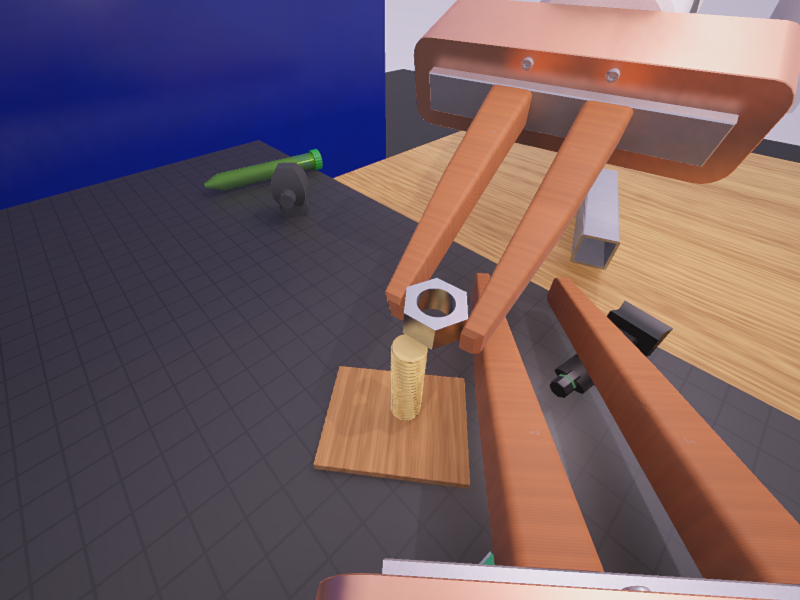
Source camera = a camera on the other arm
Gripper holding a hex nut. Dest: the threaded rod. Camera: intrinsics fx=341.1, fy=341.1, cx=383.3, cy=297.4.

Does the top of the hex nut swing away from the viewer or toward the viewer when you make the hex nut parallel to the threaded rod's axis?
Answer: away
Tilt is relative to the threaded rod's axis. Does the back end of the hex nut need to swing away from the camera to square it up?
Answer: Yes
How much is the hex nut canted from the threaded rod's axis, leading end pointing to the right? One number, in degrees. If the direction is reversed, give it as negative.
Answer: -1
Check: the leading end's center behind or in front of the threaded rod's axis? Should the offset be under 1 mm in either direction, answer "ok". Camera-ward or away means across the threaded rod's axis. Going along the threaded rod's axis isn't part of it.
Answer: behind
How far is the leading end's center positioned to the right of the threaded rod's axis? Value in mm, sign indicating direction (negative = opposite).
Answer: +6.8
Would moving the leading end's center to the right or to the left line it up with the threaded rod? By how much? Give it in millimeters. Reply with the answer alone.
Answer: 6.8 mm left
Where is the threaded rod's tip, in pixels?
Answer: [409, 346]
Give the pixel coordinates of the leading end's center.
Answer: [432, 322]
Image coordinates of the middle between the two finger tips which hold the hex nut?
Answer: [429, 326]
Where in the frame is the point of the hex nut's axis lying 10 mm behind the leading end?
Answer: [436, 302]
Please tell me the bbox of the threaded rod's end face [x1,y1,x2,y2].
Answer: [391, 333, 427, 361]
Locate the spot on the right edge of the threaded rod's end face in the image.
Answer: [427, 348]
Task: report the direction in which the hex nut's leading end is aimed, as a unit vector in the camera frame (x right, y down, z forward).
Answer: [0.00, 0.68, 0.73]
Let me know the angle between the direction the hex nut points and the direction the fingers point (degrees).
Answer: 74
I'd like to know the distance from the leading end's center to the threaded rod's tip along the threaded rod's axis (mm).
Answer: 2.0
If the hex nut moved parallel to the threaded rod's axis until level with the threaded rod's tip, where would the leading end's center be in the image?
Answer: [432, 326]
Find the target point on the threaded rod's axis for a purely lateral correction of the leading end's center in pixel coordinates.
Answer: [409, 342]
